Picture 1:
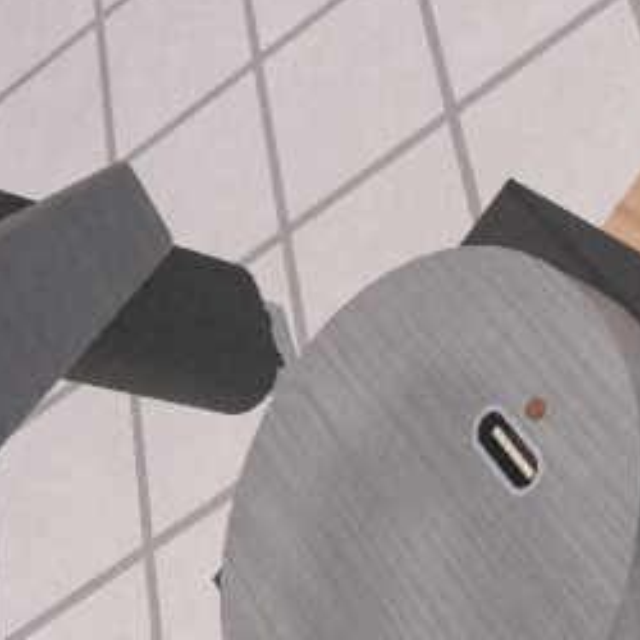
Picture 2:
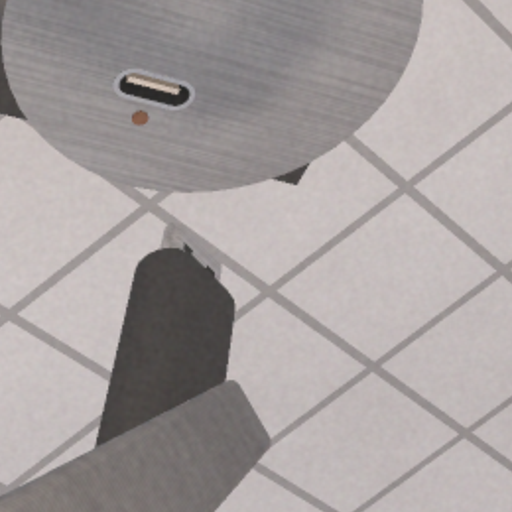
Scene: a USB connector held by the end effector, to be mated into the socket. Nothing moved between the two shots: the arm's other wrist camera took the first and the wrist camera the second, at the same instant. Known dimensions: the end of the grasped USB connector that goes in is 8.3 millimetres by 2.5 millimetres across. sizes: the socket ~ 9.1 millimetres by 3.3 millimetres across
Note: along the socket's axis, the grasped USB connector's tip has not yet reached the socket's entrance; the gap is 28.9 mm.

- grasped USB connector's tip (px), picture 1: [283, 351]
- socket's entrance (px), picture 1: [507, 449]
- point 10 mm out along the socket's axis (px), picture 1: [435, 416]
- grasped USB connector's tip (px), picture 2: [193, 247]
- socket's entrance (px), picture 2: [154, 89]
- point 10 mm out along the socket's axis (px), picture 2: [166, 140]
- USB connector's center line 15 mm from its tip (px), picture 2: [177, 337]
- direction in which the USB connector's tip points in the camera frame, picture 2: [-0.05, -0.49, 0.87]
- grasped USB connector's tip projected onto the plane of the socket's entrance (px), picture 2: [155, 88]
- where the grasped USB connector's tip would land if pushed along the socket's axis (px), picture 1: [505, 451]
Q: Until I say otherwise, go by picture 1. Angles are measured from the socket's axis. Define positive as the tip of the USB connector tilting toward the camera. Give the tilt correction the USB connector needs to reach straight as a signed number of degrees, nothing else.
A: 16
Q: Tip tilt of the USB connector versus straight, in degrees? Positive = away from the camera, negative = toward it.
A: +16°
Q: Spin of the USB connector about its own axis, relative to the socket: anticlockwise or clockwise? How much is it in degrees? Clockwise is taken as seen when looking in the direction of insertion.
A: clockwise, 25°
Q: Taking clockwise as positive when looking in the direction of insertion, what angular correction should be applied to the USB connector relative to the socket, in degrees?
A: -25°
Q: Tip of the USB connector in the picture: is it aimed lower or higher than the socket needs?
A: higher
